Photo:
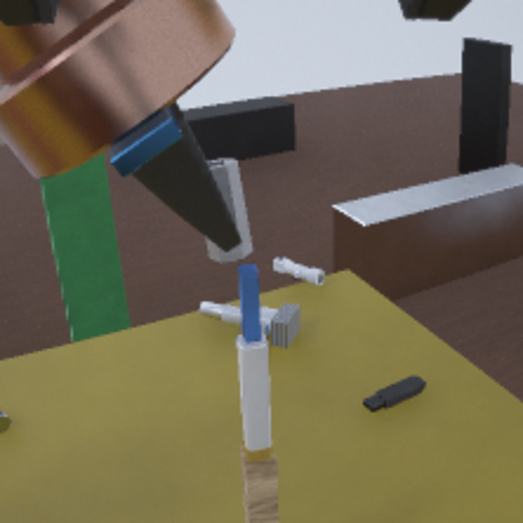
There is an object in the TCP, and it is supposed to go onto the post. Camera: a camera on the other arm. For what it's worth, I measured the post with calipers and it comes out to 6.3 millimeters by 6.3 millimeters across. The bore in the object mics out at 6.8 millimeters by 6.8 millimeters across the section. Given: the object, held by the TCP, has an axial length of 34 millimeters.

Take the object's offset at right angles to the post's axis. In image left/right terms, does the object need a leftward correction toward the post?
No
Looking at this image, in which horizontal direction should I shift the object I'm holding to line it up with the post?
To the right.
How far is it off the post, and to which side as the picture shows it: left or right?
5.6 mm to the left
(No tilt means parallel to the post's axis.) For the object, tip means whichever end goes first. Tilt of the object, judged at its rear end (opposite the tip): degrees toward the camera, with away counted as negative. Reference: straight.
-6°
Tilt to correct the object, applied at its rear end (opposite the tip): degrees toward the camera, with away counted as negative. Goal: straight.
6°
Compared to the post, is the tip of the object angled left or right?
Right.
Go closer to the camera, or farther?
Closer.
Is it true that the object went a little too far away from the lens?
Yes
